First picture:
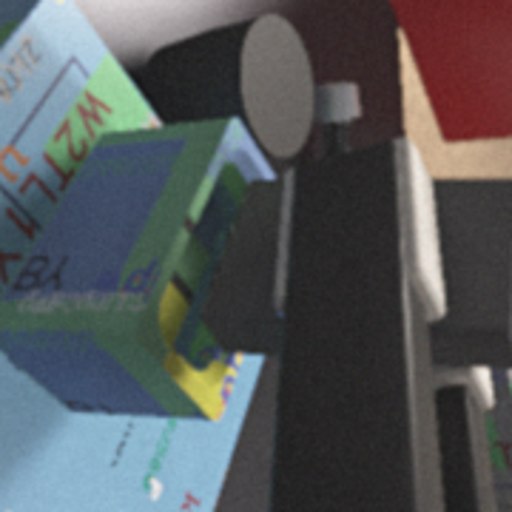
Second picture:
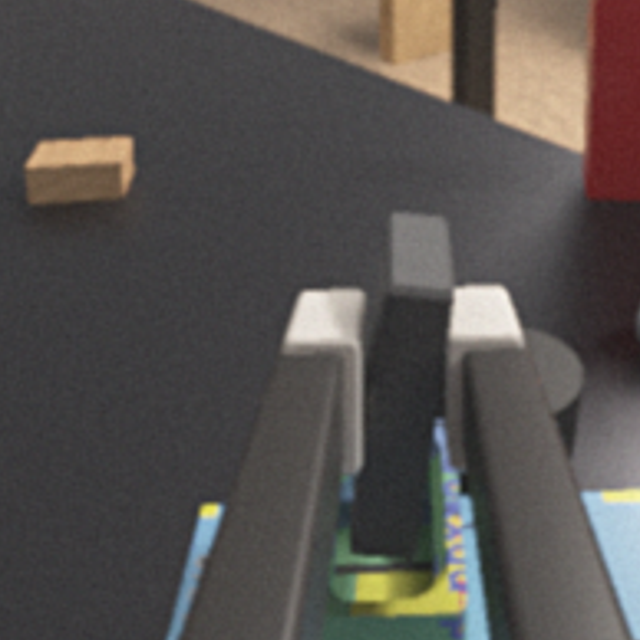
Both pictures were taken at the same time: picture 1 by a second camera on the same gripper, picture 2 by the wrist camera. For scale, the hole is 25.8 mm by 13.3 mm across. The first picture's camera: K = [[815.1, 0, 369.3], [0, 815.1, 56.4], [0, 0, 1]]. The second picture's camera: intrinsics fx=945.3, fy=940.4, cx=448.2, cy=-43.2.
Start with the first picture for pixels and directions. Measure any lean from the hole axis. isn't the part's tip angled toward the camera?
yes

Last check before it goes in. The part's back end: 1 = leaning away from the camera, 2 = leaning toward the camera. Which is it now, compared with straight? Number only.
1

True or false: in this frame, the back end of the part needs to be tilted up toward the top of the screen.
True
